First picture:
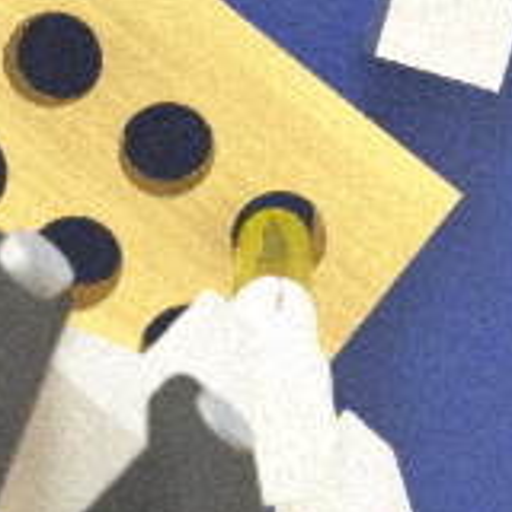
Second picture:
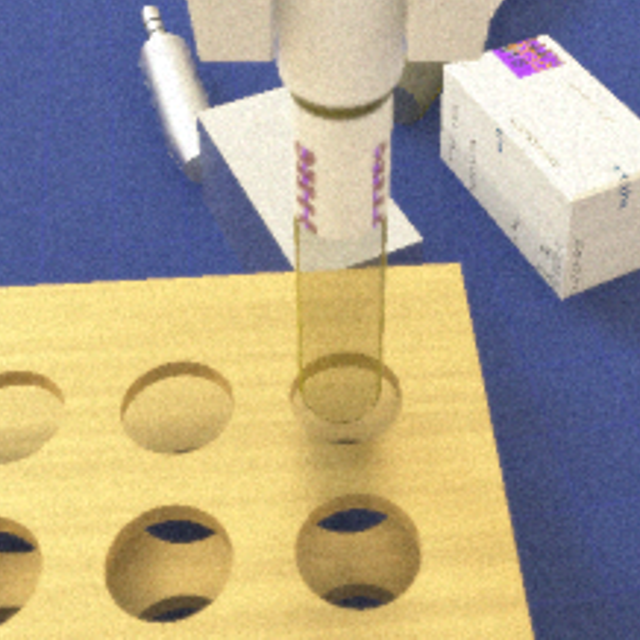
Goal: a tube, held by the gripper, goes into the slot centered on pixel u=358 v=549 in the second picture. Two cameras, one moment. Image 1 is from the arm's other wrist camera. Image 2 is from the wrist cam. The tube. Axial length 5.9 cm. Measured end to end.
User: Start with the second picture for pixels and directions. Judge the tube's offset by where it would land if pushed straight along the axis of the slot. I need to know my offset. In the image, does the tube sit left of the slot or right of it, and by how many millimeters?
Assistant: Left of it, 1.6 mm
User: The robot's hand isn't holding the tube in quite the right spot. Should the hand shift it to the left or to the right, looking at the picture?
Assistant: It should shift it to the right.
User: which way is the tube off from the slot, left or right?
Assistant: left
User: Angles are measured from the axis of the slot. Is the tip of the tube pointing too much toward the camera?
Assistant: No
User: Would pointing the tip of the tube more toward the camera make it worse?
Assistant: No
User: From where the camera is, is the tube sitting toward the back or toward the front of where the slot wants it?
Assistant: back
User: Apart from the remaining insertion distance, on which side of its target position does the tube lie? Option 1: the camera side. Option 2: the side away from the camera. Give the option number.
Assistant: 2
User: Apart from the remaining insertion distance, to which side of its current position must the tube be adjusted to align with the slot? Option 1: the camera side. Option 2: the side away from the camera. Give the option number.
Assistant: 1
